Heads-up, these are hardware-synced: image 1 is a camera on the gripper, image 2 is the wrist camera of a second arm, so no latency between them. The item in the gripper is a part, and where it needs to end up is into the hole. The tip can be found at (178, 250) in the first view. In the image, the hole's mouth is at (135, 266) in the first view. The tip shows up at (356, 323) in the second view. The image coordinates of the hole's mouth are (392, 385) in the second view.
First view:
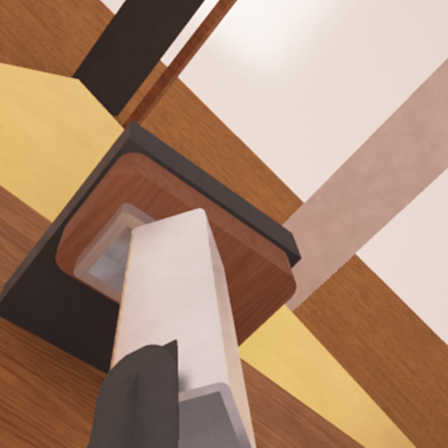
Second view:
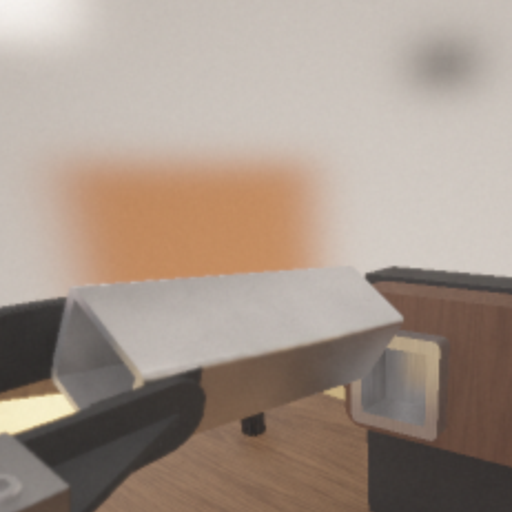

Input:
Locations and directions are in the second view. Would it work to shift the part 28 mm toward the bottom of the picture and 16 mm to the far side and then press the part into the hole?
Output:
No. Swing the part's back end 6 deg toward the bottom of the picture, pivoting on its tip. Turn it 34 deg counterclockwise, as seen from its back end. Then make that move, and push it straight in.

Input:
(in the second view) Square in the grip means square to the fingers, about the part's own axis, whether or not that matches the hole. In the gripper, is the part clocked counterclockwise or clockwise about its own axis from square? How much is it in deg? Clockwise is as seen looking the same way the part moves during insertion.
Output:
14 deg clockwise
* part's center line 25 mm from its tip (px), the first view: (179, 283)
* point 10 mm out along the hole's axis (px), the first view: (133, 279)
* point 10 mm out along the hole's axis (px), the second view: (379, 392)
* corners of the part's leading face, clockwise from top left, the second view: (349, 262), (405, 320), (363, 380), (313, 325)
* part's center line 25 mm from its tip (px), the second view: (310, 332)
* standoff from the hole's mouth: 26 mm
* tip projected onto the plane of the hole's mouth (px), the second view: (392, 309)
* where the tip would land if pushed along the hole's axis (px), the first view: (177, 218)

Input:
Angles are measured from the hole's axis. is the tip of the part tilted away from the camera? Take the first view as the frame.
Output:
yes

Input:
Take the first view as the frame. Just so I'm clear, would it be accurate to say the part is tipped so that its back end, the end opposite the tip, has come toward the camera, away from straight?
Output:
Yes
